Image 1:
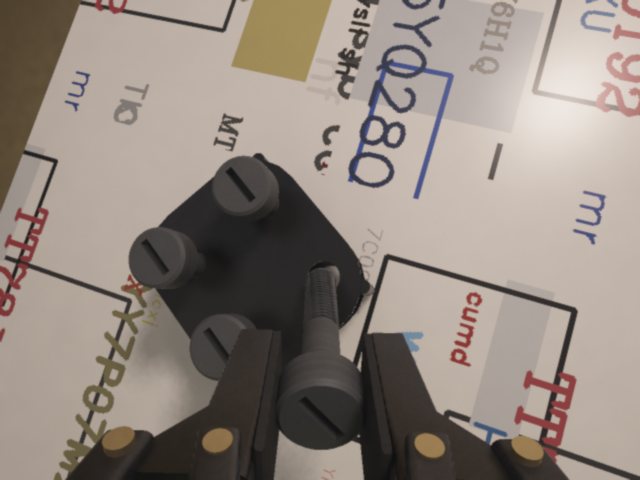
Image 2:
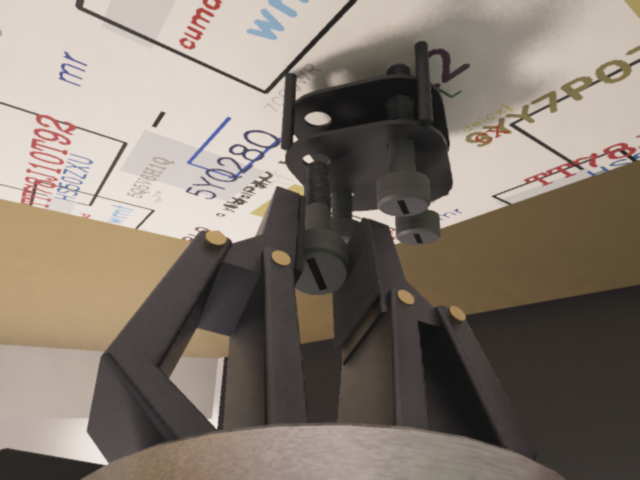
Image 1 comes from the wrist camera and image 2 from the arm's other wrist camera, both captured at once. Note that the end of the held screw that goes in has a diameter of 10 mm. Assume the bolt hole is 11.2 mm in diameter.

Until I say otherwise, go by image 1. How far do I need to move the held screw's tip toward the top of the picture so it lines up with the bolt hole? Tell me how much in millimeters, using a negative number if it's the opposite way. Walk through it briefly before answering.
Tip at (320, 280), bolt hole at (323, 277)
Gap along the axis ≈ 5.4 mm
Pushed straight in, it lands at (323, 281)
Its miss has a component of 4.5 px toward the bottom of the picture
Scale that way ≈ 2.93 px/mm
Offset = 4.5 / 2.93 = 1.5 mm
Final answer: 1.5

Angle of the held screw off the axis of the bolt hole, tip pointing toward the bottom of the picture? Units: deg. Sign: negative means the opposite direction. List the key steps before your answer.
Tip at (320, 280)
50 mm back along its center line: (321, 385)
If it were straight, that would be at (283, 268)
The difference has a component of 117.9 px toward the bottom of the picture
At about 4.61 px/mm, that's 117.9 / 4.61 = 25.6 mm
Its back end leans asin(25.6 / 50) = 31° that way, so its tip points toward the top of the picture
Final answer: -31
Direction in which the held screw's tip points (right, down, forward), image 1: [0.00, -0.38, 0.92]
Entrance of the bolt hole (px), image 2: (316, 161)
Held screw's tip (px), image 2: (317, 171)
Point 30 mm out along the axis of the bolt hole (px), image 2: (313, 230)
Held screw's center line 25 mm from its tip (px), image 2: (317, 206)
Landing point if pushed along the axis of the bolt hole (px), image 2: (317, 159)

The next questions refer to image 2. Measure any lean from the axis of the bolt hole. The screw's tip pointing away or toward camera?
away

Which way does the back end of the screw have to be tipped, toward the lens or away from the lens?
Away from the lens
